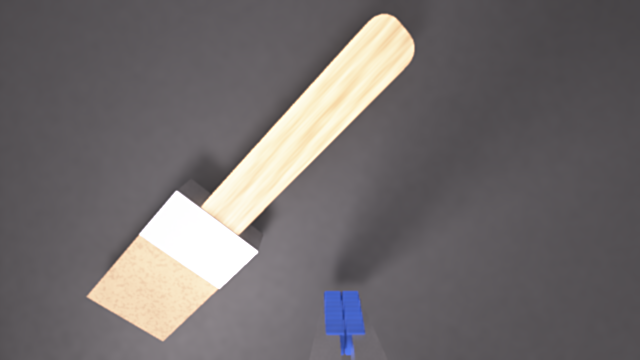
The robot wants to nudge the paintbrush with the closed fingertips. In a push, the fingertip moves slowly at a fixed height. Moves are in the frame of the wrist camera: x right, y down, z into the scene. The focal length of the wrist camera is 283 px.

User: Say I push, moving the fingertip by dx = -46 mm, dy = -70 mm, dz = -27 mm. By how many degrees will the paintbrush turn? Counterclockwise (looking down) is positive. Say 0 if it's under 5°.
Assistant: 27
